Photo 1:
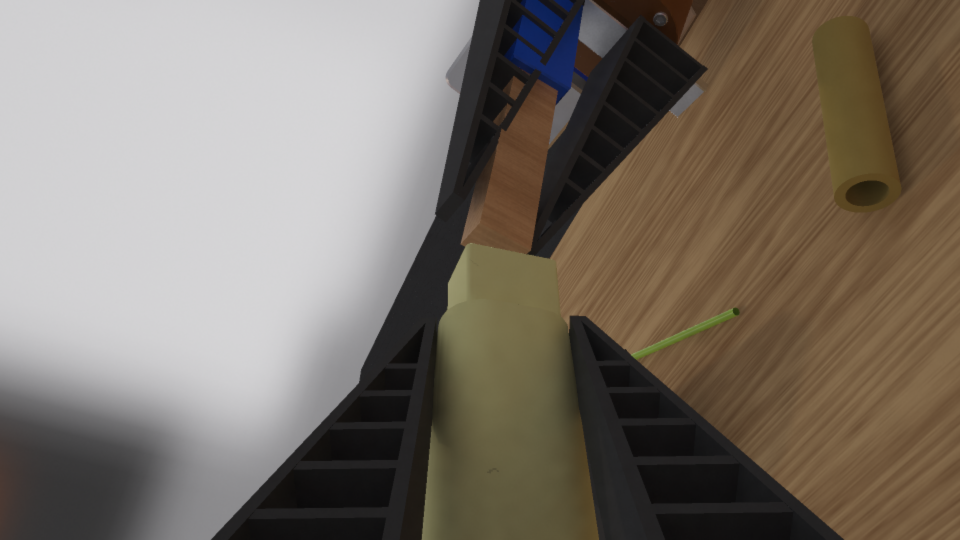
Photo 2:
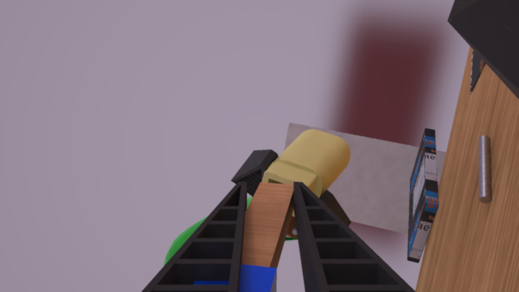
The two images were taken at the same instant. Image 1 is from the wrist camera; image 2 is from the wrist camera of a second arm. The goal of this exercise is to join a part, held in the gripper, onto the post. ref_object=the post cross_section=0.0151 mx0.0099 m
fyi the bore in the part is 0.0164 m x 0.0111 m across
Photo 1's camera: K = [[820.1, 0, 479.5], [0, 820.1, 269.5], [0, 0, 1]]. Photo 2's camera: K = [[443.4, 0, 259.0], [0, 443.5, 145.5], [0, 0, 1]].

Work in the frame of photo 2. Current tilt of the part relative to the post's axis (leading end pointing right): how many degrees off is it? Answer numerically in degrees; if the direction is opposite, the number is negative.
-10
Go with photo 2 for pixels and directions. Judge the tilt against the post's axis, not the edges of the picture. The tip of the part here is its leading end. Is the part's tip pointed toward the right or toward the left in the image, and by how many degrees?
Toward the left, 10°
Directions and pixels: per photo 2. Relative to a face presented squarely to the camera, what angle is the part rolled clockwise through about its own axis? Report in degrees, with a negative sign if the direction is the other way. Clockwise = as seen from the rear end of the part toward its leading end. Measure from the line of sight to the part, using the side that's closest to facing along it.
25
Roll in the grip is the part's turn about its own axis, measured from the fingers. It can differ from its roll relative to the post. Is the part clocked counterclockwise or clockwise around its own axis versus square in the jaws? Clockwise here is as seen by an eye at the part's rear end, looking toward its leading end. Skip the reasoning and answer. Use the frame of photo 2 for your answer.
clockwise
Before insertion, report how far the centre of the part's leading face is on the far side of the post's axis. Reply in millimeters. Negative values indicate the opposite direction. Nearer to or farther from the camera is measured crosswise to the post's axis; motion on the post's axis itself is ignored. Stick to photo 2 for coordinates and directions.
5
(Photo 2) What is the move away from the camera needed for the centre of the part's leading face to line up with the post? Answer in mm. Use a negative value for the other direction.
-5
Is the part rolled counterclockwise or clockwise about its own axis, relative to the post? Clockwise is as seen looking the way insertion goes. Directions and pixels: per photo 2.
counterclockwise
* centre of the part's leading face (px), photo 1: (501, 272)
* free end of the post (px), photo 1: (495, 247)
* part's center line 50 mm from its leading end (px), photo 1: (507, 466)
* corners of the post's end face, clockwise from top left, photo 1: (479, 222), (530, 250), (510, 270), (460, 244)
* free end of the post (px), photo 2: (277, 194)
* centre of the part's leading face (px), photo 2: (282, 194)
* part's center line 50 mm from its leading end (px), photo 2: (309, 165)
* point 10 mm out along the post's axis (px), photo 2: (280, 185)
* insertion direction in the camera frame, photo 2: [-0.19, 0.30, -0.93]
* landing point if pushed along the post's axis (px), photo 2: (278, 206)
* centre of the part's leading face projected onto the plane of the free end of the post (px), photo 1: (508, 235)
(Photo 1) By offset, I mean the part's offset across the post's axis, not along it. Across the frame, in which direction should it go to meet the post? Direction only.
left
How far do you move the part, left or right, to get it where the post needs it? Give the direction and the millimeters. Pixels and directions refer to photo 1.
3 mm left
